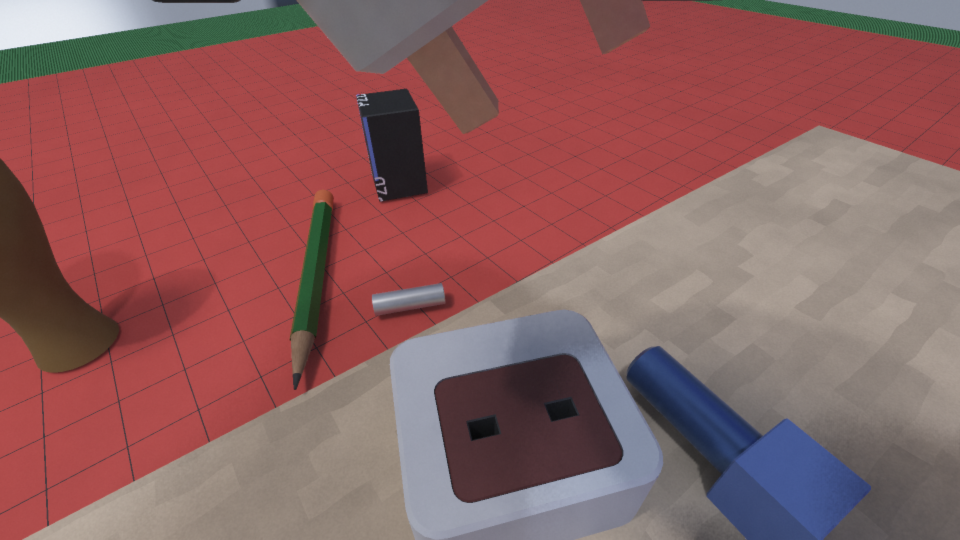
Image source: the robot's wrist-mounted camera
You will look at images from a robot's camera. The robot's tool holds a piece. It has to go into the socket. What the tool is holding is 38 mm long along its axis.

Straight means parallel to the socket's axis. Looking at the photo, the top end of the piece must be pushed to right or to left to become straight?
right

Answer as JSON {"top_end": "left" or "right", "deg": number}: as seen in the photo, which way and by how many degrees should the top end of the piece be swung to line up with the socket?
{"top_end": "right", "deg": 30}

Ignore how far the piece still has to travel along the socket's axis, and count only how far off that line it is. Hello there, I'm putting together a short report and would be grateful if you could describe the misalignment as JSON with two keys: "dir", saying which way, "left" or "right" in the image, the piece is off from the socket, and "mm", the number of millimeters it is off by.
{"dir": "left", "mm": 1.0}

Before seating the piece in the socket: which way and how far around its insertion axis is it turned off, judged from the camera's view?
clockwise 16°

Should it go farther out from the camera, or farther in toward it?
Farther in toward the camera, 2.3 mm.

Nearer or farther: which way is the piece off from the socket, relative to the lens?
Farther

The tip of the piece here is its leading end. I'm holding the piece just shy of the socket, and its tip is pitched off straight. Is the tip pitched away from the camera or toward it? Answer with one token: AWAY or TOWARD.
AWAY
